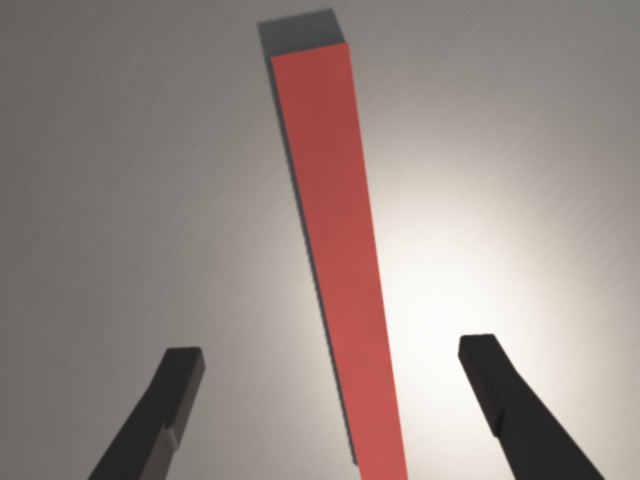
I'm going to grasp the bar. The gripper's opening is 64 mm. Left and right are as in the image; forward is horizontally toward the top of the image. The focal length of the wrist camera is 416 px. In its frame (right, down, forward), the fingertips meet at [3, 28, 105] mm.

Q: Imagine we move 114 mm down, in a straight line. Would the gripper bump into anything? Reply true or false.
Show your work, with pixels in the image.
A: Path of the gripper's tip: [330, 351] to [322, 198]
Height above the table: 107 mm to -7 mm
After 108 mm, a finger hits the table at [391, 206].
Answer: true
